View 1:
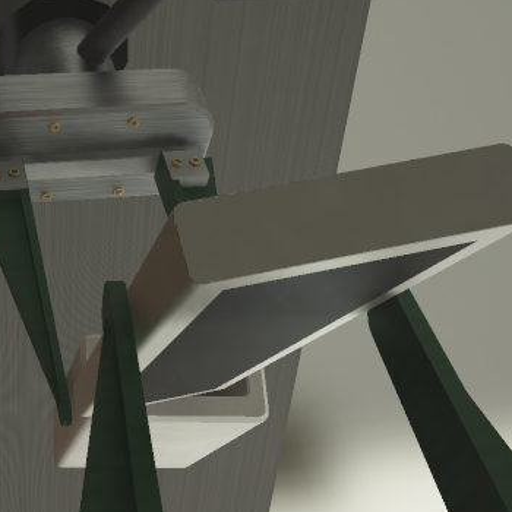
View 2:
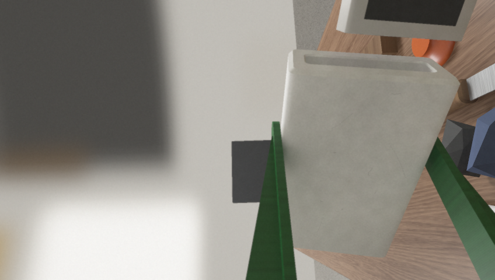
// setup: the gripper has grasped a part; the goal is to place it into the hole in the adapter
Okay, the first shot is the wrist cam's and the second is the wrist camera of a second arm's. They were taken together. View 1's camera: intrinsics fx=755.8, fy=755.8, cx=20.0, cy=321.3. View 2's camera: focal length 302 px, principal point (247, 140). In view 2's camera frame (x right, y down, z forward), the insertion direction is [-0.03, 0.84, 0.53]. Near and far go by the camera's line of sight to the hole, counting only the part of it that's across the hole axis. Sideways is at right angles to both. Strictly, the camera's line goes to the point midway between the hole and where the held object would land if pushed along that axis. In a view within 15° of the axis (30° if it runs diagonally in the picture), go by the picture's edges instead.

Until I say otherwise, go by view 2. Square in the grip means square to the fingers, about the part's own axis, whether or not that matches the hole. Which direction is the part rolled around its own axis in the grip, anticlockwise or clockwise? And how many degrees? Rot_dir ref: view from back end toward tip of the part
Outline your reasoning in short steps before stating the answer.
Across its tip, its midline runs from (340, 31) to (453, 39)
Square in the fingers, that would run from (336, 29) to (460, 41)
So it's rolled about 12° anticlockwise
Final answer: anticlockwise, 12 degrees

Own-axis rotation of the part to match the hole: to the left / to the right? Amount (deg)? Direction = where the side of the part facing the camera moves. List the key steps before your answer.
Across its tip, its midline runs from (340, 31) to (453, 39)
Matched to the hole, that would run from (336, 29) to (460, 41)
So it's rolled about 12° to the right
Final answer: left, 12 degrees

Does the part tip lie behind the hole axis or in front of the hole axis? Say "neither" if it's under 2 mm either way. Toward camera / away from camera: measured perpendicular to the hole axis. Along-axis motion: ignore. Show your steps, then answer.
View 2: tip at (398, 35), hole at (367, 62)
View 1: tip at (149, 385), hole at (174, 377)
Let g be the gap along the axis, d the offset away from view 2's camera, and s the offset to the right in view 2
s ≈ 8.1 mm
In view 2 it looks 11.2 mm out along the axis: 0.96 g + 0.28 d - 0.01 s = 11.2
In view 1 it looks -6.7 mm out along the axis: 0.36 g - 0.83 d - 0.41 s = -6.7
Solving: g = 9.4 mm, d = 8.1 mm
Final answer: behind

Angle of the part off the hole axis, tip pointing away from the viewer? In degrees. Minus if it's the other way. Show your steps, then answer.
If it were straight, the part would be seen about 79° from end-on
It's seen about 85° from end-on
Its back end leans 85 - 79 = 6° away from the viewer, so its tip points toward the viewer
Final answer: -6

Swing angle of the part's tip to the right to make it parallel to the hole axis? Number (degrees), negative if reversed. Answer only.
0

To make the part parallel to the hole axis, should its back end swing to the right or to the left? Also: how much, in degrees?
0 degrees

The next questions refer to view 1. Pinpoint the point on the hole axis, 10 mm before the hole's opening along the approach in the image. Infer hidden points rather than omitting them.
(182, 368)

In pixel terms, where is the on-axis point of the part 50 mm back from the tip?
(190, 351)

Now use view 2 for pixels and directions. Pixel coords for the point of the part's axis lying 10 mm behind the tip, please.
(406, 6)

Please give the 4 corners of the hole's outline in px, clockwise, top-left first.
(305, 54), (424, 61), (436, 72), (306, 63)

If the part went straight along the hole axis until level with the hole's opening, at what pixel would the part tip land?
(390, 60)

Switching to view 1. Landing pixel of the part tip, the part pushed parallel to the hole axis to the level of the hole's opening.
(143, 393)
